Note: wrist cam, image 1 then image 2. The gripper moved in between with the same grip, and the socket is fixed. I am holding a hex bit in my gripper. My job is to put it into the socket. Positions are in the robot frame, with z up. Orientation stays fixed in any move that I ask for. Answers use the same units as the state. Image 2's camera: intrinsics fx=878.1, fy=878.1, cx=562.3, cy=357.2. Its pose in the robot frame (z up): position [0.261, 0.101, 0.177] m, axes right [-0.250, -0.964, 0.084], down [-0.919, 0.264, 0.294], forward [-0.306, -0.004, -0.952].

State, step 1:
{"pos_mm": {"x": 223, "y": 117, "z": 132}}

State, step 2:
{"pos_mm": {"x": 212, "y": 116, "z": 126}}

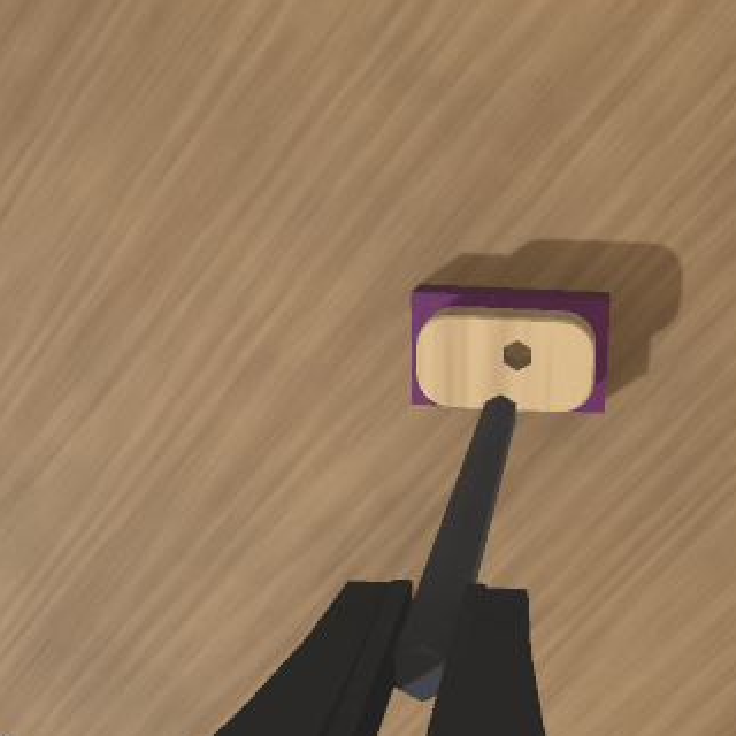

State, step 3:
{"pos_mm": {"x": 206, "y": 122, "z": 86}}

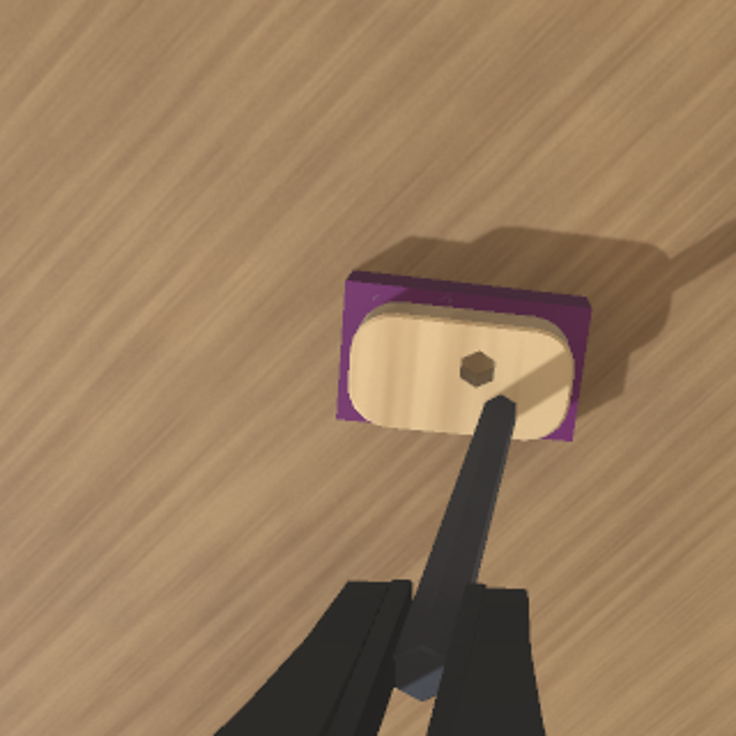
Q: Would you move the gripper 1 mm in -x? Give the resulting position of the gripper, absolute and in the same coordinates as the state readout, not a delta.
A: {"x": 205, "y": 122, "z": 86}
